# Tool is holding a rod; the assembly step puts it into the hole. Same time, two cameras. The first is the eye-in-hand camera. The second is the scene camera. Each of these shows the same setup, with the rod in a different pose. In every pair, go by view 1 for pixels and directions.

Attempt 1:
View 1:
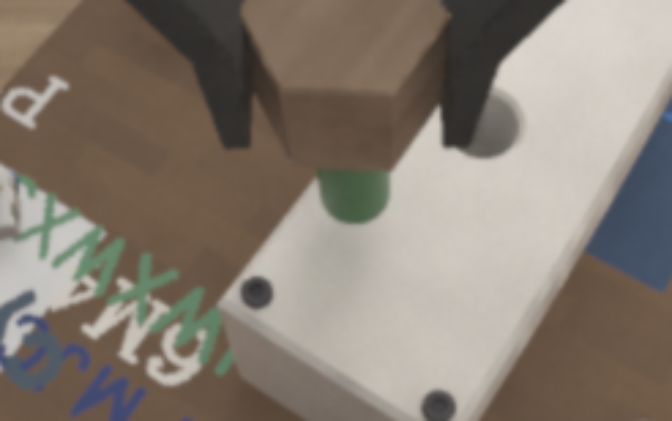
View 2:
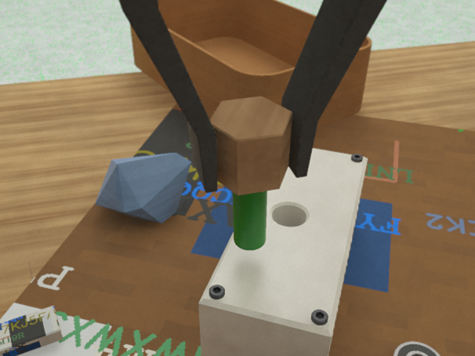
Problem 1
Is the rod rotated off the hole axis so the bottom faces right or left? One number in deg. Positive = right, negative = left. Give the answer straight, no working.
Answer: 2

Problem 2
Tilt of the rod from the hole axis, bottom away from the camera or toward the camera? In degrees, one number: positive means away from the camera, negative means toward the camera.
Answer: 3
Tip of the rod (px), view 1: (355, 192)

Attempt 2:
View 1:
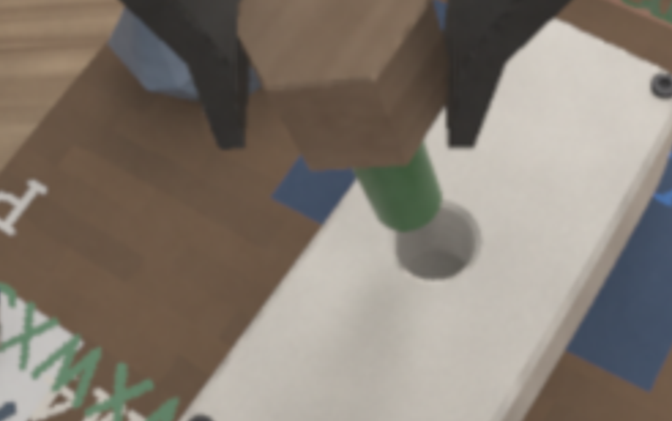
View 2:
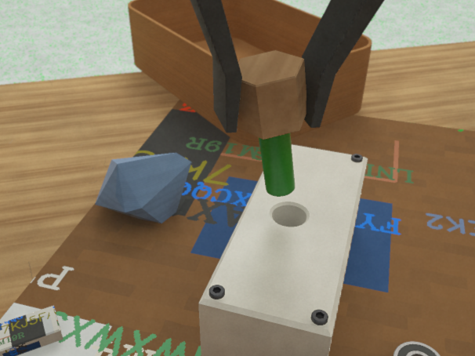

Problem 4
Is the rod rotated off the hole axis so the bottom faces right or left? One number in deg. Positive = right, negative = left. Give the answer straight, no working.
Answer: 9

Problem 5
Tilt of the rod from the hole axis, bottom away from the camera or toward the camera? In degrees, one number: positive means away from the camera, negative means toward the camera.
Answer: 0
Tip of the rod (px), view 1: (407, 199)

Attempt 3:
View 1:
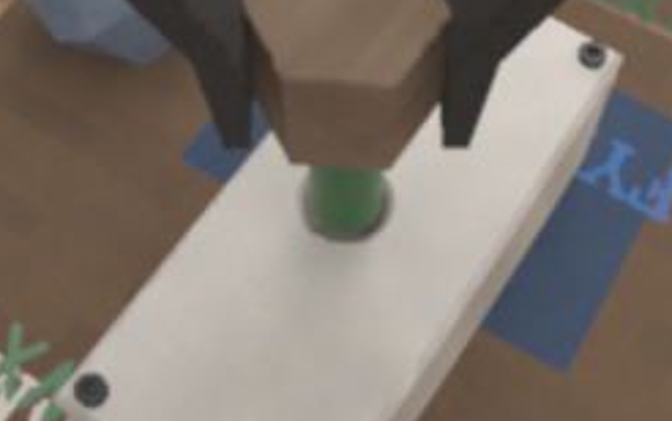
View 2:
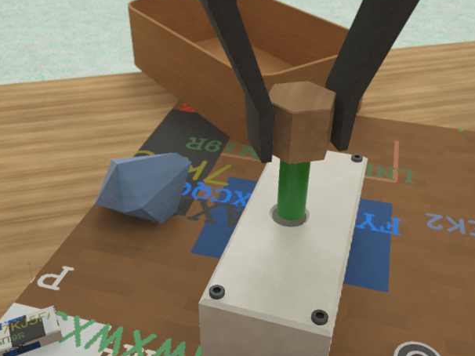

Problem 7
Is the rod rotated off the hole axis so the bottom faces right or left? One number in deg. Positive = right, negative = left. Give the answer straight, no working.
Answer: 0

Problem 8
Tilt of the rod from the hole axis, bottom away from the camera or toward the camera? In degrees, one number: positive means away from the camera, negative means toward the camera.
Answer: 0
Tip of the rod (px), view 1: (345, 200)
